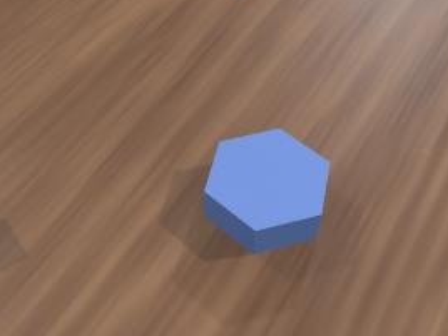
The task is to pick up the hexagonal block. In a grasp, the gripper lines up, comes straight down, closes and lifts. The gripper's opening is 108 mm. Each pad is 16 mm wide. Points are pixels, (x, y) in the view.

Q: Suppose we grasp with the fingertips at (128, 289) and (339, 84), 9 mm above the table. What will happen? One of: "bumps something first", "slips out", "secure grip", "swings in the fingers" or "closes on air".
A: secure grip
